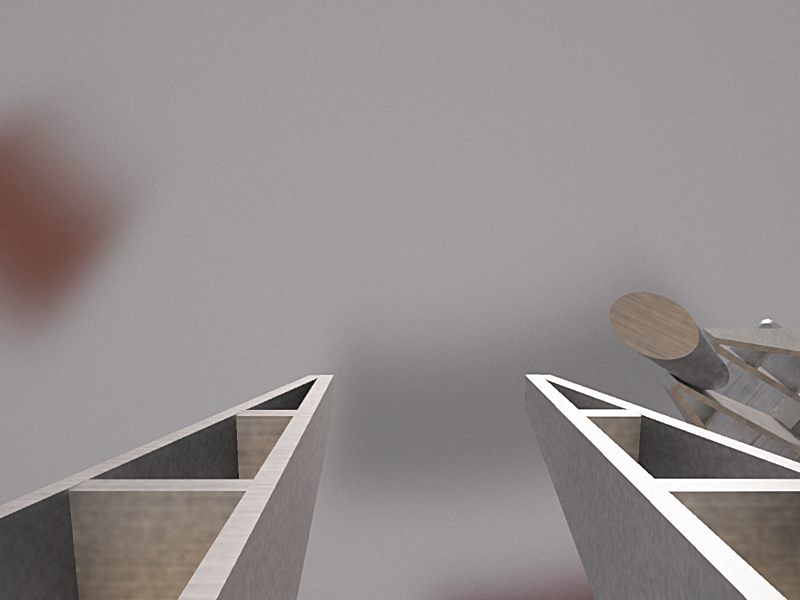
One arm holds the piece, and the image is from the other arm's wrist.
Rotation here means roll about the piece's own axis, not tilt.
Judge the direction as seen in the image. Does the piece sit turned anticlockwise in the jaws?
yes

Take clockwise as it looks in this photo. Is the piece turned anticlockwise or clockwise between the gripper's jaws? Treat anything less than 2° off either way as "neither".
anticlockwise

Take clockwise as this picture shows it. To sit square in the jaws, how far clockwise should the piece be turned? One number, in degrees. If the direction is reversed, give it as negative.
12
